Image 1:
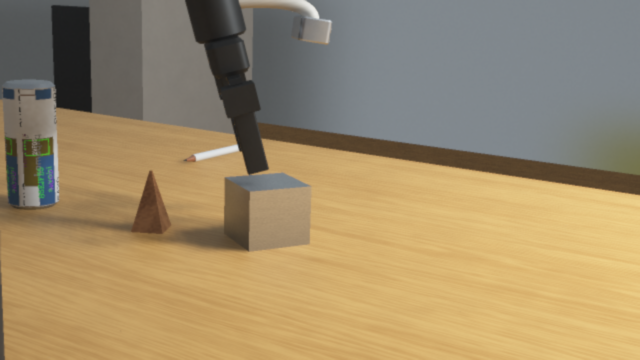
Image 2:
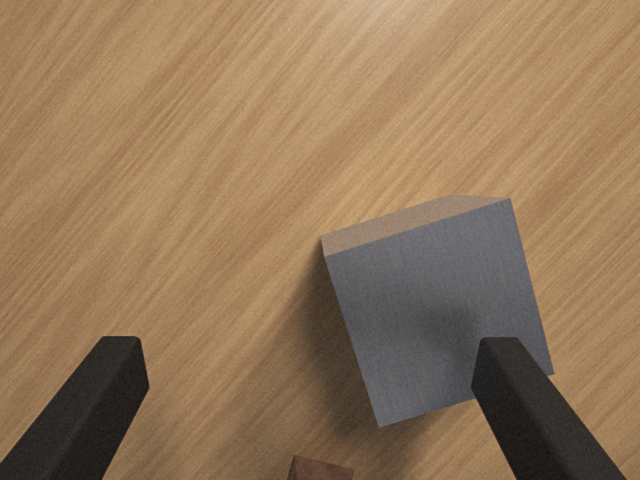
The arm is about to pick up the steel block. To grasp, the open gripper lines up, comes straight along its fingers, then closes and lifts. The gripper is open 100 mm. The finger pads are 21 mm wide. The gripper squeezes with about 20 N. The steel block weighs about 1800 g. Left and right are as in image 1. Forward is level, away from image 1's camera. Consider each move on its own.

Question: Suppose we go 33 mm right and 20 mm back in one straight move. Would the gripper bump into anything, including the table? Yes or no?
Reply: No

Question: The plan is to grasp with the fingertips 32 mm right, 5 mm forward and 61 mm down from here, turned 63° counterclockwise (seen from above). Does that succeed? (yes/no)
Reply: no

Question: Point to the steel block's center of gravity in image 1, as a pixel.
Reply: [266, 210]
